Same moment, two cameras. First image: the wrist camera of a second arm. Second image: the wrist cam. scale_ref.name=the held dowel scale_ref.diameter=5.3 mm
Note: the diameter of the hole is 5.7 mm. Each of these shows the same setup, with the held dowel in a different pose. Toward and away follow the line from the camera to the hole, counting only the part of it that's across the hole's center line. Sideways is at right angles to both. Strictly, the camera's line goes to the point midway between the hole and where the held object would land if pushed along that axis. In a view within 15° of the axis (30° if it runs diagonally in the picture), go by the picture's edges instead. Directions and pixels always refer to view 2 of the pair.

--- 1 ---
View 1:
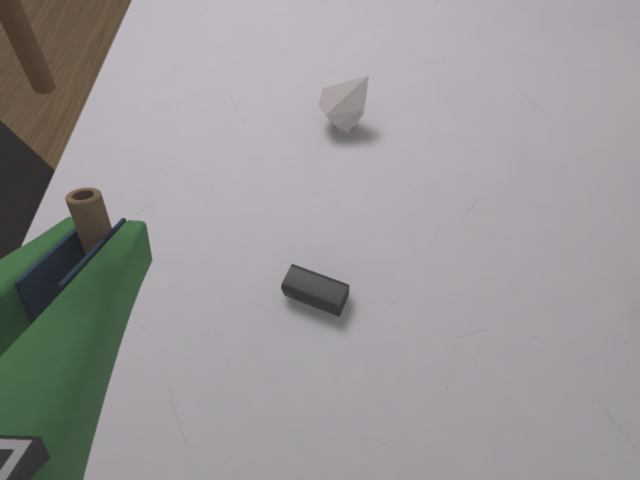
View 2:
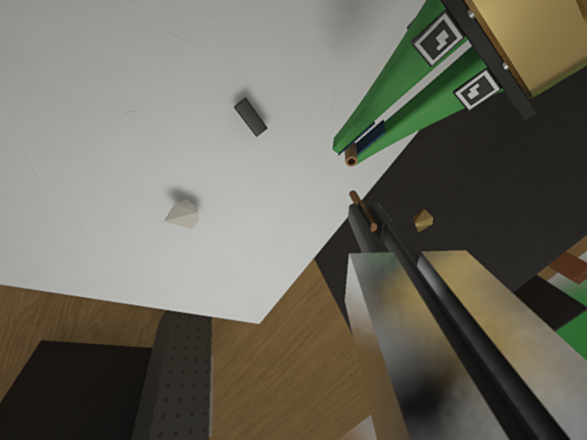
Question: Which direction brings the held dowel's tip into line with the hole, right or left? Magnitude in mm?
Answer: 1.2 mm right

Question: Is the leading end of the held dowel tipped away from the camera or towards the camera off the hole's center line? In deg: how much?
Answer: 20° away

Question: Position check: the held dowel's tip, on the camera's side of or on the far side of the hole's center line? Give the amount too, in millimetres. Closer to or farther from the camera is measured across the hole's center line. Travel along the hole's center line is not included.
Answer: 5.8 mm to the far side

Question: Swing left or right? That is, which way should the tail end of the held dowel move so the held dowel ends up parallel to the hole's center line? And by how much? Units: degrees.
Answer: 10° left

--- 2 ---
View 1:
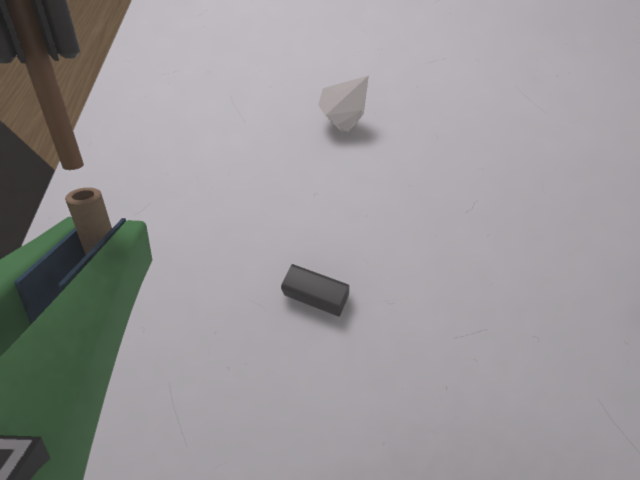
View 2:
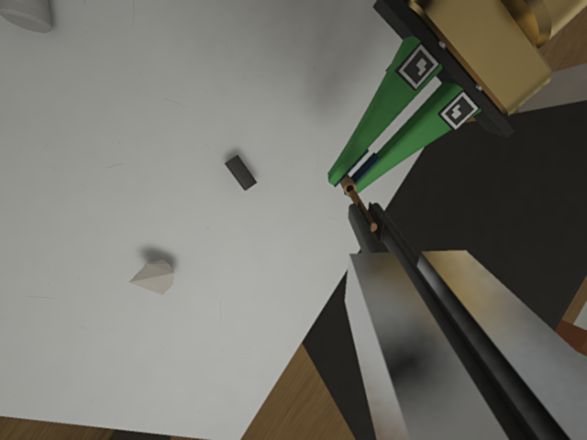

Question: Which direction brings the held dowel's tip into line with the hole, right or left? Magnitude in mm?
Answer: 0.0 mm

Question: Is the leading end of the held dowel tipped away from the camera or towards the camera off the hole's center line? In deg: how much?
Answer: 0°

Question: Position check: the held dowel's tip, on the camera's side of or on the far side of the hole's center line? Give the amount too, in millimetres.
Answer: 0.0 mm

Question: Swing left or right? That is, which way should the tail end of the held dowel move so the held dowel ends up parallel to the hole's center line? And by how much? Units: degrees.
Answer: 0°

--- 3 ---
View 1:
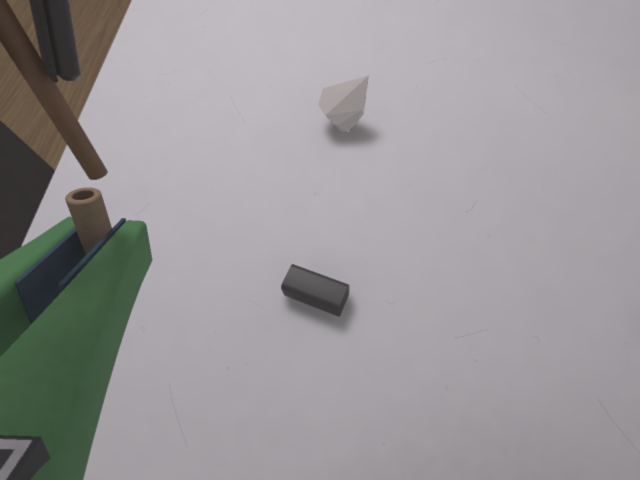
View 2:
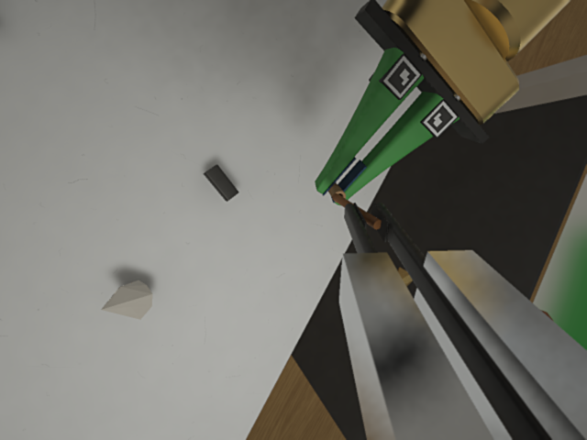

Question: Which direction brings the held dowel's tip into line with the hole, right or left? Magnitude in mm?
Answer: 5.0 mm right

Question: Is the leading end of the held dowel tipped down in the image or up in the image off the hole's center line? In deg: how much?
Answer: 2° down

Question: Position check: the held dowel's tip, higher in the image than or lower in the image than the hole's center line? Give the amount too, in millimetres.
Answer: 3.1 mm higher

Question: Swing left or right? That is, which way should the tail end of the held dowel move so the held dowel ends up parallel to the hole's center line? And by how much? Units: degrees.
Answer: 13° left

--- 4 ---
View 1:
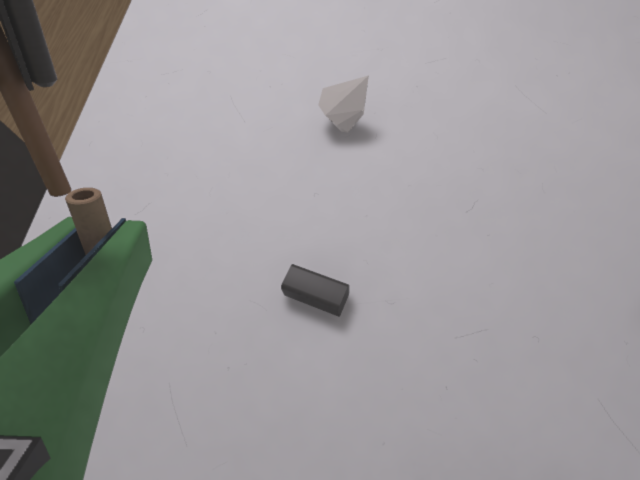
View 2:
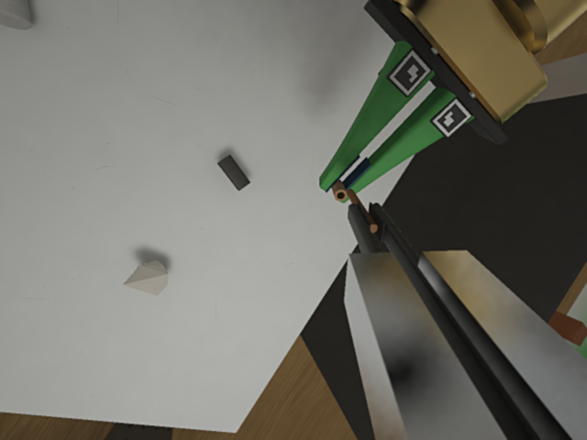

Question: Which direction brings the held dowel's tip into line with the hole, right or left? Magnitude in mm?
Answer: 6.7 mm left

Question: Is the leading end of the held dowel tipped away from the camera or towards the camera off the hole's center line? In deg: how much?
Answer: 2° towards

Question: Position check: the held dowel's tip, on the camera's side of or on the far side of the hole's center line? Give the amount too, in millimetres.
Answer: 2.1 mm to the camera's side

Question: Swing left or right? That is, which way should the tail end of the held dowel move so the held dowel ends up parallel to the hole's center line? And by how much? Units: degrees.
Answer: 3° left

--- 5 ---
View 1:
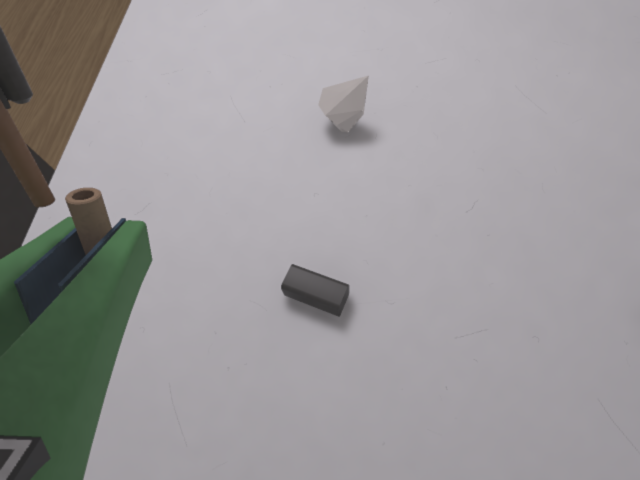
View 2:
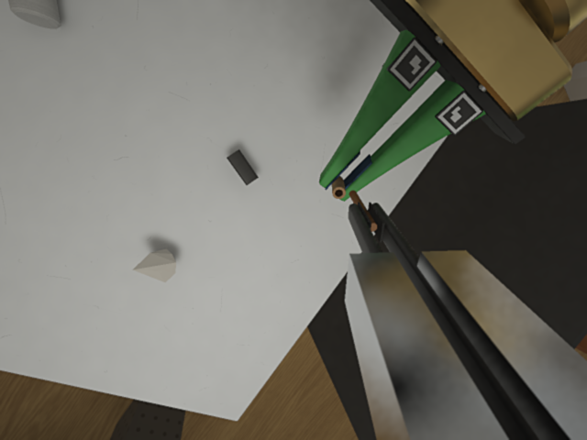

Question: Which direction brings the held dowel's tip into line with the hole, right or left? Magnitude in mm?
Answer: 9.2 mm left

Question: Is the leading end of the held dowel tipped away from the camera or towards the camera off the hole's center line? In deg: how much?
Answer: 1° away

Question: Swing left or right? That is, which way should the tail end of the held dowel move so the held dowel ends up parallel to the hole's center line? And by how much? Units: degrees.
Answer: 6° left
